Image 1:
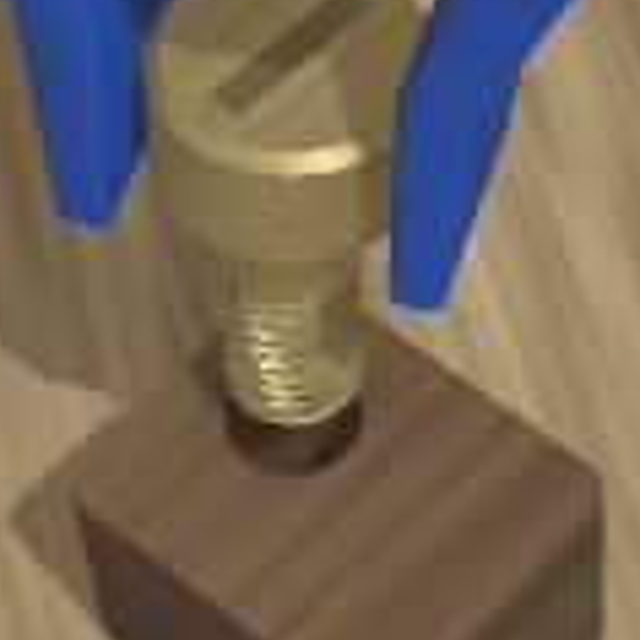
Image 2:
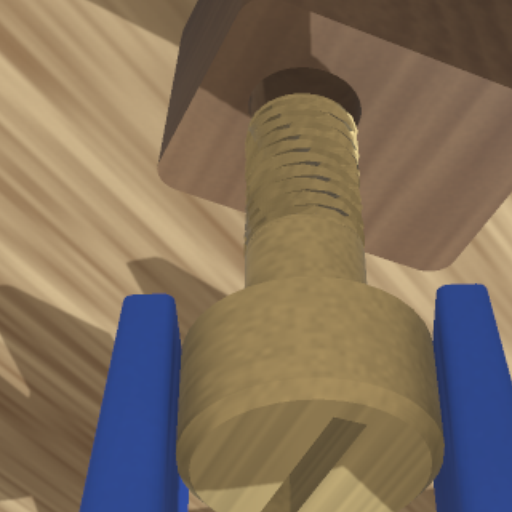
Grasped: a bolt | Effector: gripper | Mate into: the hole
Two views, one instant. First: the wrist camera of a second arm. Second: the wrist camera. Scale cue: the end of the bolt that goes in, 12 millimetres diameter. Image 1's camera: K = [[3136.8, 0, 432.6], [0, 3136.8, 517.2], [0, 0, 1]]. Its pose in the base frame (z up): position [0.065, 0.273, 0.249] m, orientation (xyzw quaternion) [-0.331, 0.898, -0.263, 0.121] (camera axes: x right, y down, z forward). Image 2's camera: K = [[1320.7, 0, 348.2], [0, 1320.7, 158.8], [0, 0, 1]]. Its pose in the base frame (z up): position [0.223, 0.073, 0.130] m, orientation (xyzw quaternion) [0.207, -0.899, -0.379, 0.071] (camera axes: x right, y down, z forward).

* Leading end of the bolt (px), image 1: (292,373)
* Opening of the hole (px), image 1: (293,418)
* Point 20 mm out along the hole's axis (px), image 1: (274,279)
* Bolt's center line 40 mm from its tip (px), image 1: (290,66)
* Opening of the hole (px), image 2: (304,109)
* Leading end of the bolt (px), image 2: (301,132)
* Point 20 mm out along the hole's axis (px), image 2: (294,247)
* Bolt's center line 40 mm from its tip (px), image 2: (310,452)
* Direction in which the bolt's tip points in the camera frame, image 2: [-0.05, -0.70, 0.72]
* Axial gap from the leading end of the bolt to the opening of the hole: 4.9 mm
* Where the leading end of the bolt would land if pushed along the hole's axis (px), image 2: (303,101)
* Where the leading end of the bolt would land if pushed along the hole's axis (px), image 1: (296,406)

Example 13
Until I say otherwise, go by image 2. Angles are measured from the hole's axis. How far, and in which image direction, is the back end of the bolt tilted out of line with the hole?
4° to the right

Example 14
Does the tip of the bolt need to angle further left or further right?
Further right

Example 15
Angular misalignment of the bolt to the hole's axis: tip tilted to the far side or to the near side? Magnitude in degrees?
Far side, 2°

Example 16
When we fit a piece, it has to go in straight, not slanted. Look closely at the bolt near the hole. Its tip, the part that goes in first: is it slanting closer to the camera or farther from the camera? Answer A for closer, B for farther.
B

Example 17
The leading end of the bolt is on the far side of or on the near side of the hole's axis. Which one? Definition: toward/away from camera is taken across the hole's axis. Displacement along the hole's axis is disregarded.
Near side

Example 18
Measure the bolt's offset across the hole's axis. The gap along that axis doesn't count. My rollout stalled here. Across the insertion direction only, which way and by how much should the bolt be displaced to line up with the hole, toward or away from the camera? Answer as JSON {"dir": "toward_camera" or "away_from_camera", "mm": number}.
{"dir": "away_from_camera", "mm": 1.3}

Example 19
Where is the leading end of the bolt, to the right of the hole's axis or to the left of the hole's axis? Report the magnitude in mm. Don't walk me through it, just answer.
Left, 0.2 mm
